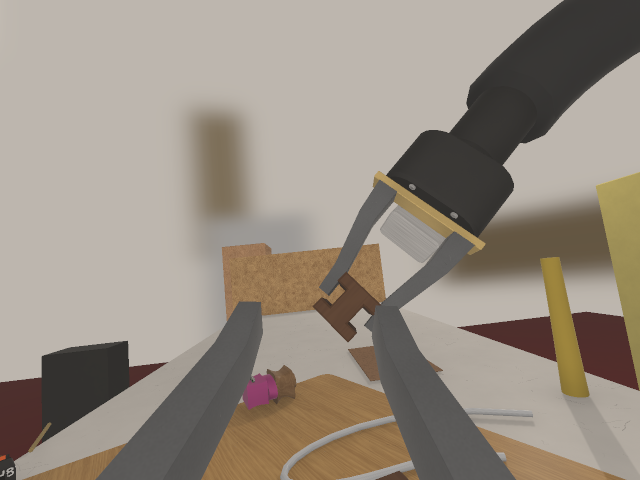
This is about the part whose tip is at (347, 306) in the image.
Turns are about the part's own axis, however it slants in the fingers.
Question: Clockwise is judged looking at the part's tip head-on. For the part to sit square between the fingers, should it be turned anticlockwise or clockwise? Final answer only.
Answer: Anticlockwise
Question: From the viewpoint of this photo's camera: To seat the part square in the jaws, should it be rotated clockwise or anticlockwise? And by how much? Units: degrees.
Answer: 5° anticlockwise
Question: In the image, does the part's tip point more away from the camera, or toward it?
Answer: Toward
